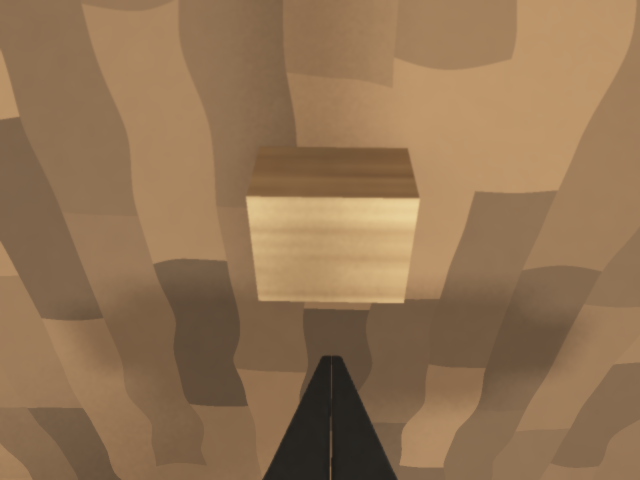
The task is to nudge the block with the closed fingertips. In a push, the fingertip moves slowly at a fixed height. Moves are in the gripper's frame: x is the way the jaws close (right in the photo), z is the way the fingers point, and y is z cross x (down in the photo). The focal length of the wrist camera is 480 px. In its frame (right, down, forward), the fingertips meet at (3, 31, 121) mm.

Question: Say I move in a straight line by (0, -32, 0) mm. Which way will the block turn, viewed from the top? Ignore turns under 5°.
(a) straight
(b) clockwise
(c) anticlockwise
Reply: a
